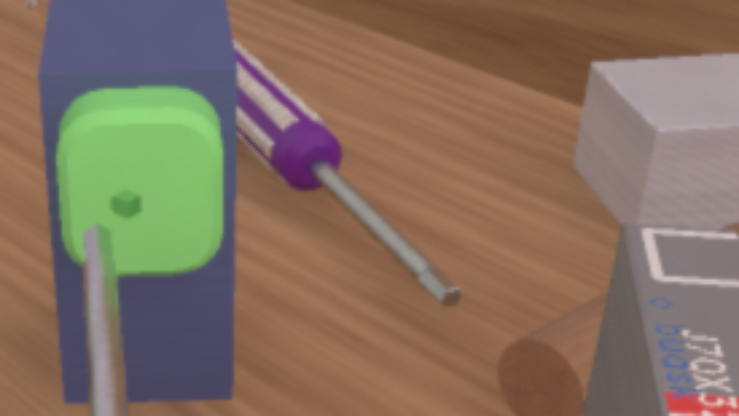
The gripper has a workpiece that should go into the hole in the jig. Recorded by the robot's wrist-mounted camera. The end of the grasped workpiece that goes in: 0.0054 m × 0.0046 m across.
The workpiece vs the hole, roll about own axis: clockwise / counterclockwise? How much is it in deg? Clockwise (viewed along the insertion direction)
clockwise, 1.9°
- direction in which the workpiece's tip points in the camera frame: [-0.06, -0.58, 0.81]
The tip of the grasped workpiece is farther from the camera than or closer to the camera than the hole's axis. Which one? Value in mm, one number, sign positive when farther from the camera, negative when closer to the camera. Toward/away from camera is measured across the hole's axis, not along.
1
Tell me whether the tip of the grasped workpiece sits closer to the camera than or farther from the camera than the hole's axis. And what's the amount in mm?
farther, 1 mm
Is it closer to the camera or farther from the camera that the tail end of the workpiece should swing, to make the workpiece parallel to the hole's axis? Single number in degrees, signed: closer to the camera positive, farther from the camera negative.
-0.2
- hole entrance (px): x=126, y=204
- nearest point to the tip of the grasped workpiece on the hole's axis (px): x=126, y=234
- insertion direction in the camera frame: [0.00, -0.58, 0.81]
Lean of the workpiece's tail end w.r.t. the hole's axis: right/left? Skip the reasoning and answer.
right
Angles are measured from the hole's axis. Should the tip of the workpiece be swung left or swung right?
It should be swung right.
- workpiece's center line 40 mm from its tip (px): x=106, y=370
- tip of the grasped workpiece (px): x=97, y=236
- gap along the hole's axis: 11 mm
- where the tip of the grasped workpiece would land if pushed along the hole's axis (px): x=98, y=206
